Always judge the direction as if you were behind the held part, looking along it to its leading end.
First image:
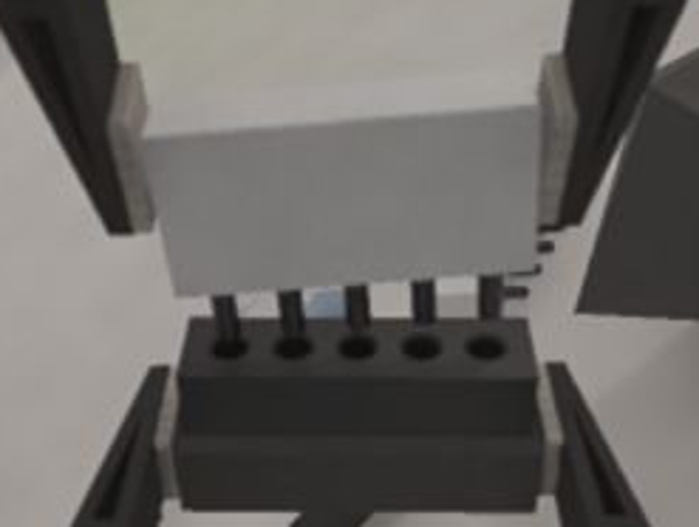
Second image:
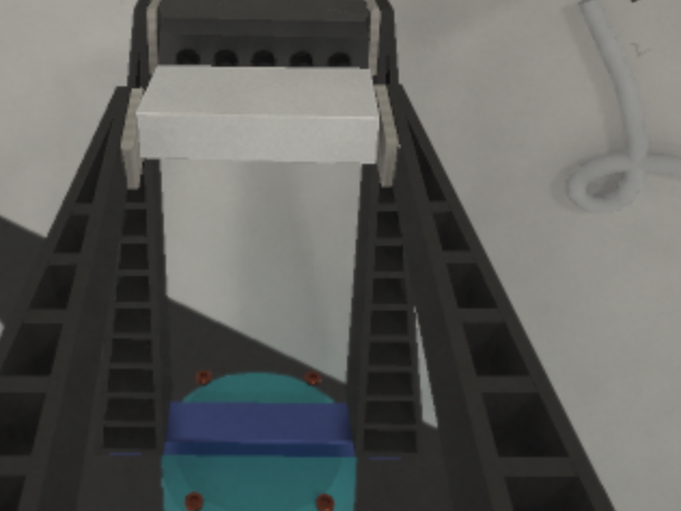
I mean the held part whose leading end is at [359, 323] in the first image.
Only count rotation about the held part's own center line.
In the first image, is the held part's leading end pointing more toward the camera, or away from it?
Away
